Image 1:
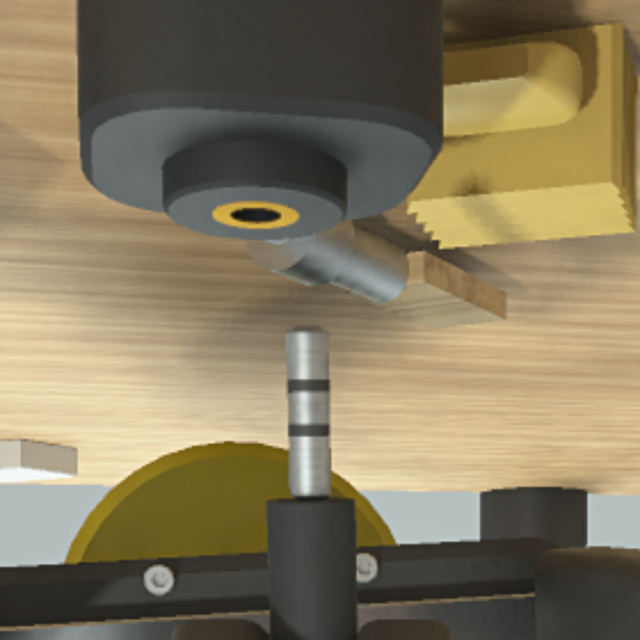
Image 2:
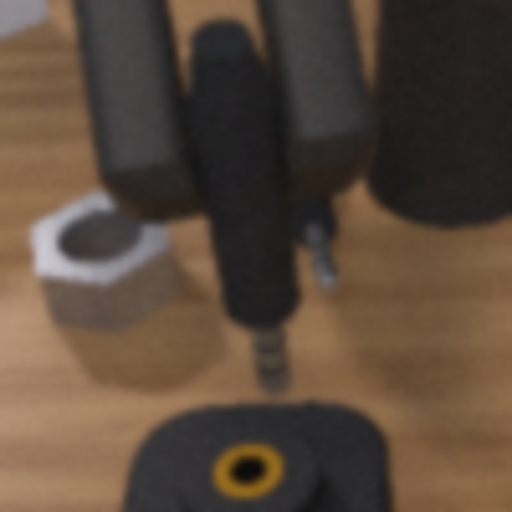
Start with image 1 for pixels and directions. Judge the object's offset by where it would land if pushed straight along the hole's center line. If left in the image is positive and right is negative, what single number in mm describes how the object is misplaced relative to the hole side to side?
-4.1 mm
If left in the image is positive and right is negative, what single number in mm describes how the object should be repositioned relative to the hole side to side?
+4.1 mm
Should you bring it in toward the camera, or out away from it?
Out away from it
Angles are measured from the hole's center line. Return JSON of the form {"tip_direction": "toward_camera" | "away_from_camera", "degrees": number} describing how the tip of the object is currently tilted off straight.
{"tip_direction": "toward_camera", "degrees": 10}
